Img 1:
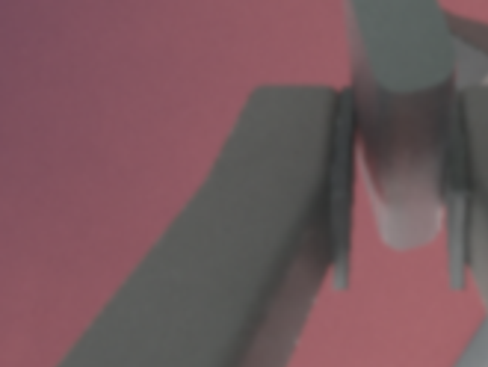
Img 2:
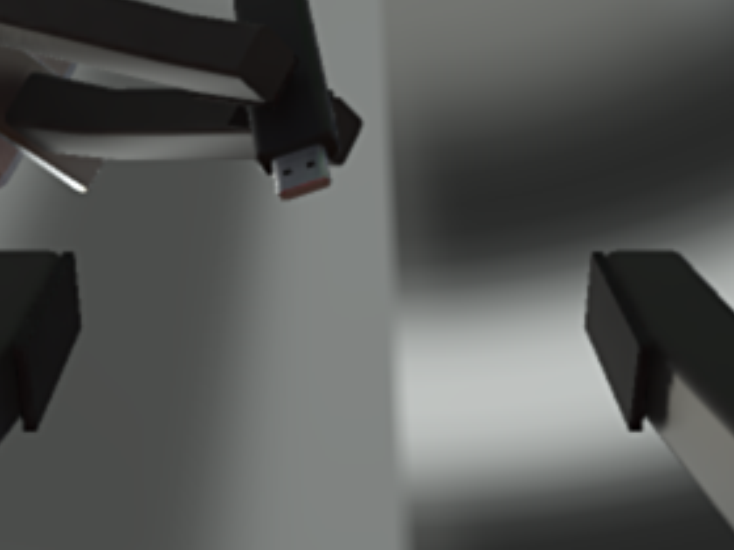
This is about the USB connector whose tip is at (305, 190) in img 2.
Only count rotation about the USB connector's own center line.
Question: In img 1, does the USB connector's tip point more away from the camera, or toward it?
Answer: away
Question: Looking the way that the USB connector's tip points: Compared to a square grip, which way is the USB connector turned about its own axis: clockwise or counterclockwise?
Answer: counterclockwise
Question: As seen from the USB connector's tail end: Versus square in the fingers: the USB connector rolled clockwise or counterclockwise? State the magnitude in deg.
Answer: 16 degrees counterclockwise
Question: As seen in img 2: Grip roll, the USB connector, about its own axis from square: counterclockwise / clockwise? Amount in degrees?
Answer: 16 degrees clockwise
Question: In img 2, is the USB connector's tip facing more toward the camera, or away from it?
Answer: toward
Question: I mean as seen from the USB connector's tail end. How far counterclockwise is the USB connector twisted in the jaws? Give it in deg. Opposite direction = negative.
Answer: 16
